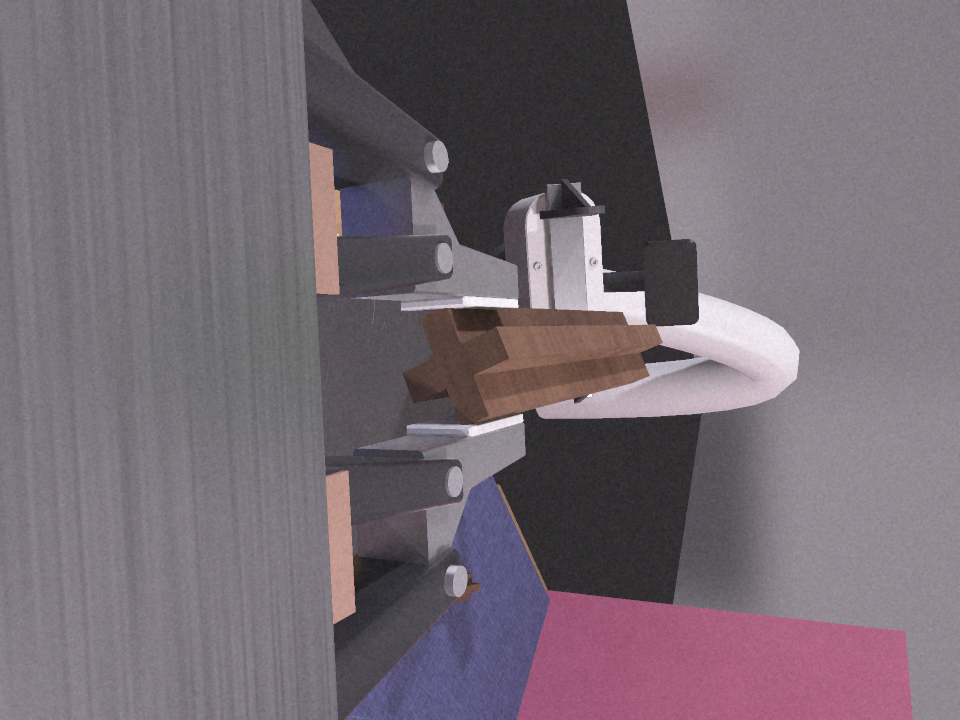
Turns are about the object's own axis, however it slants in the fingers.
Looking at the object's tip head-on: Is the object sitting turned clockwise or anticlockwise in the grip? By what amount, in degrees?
clockwise, 21°
